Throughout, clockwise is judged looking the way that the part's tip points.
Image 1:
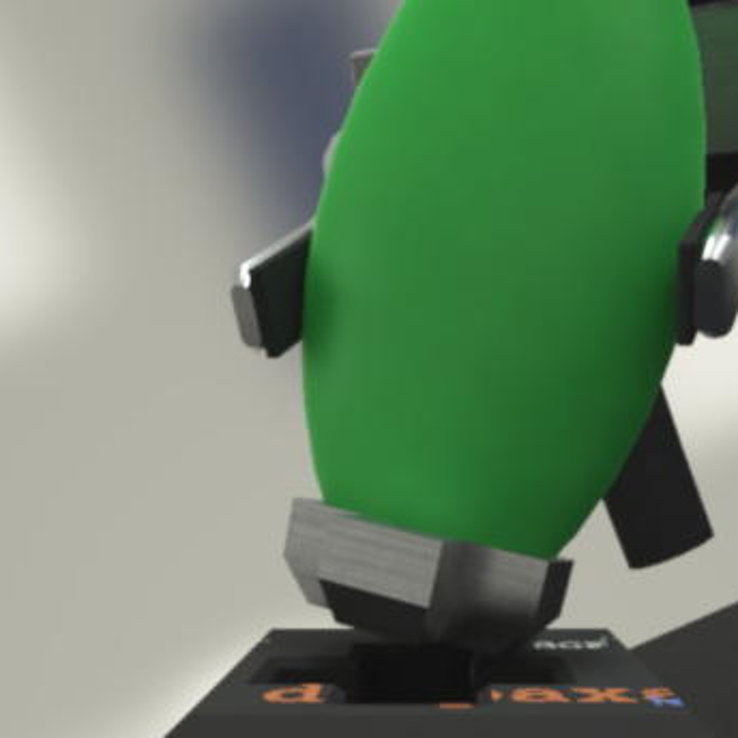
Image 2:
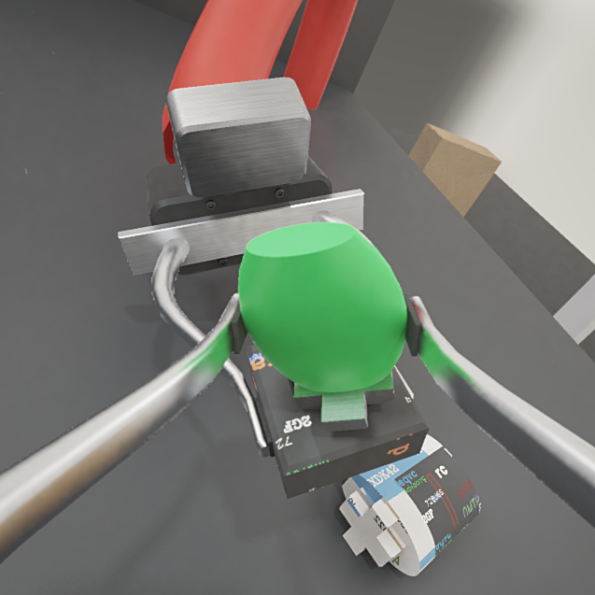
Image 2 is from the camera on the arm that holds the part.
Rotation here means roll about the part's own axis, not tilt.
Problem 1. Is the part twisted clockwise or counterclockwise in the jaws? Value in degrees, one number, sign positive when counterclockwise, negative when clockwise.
0
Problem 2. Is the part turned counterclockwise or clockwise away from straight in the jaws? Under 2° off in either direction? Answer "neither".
neither
